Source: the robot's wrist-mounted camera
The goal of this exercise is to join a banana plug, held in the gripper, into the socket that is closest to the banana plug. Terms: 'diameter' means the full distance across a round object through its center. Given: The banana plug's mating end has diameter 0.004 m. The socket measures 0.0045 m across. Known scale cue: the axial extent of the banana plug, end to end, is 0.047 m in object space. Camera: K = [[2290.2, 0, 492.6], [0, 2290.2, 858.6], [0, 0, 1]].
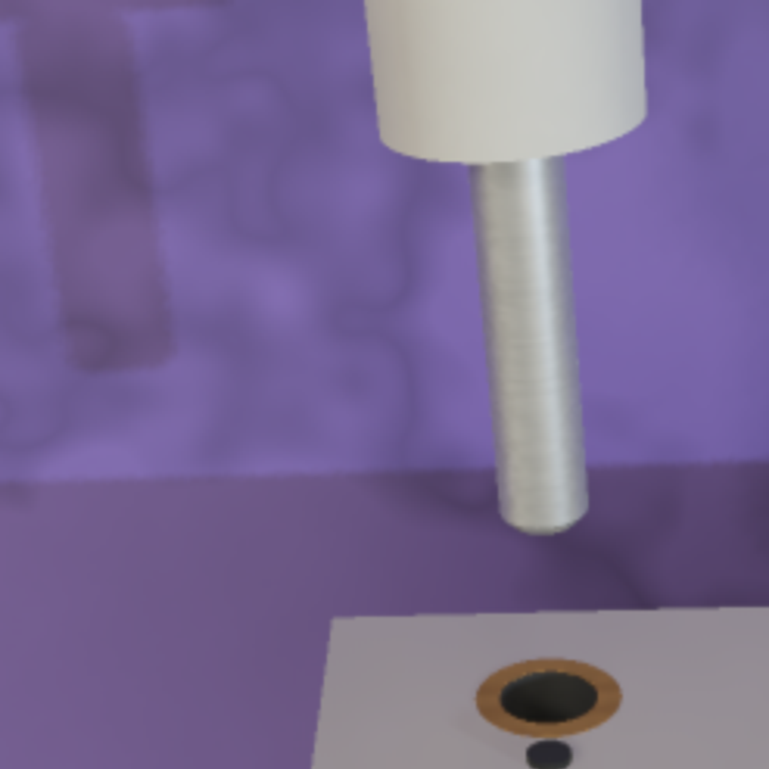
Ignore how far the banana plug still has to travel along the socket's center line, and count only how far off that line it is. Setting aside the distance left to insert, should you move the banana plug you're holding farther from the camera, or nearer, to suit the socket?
Nearer

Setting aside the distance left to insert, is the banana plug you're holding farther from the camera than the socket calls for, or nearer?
Farther

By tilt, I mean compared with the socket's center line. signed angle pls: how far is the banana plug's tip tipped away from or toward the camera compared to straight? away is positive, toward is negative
-2.5°

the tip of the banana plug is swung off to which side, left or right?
right

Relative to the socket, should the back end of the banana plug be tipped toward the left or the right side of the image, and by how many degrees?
Toward the right side, 2.8 degrees
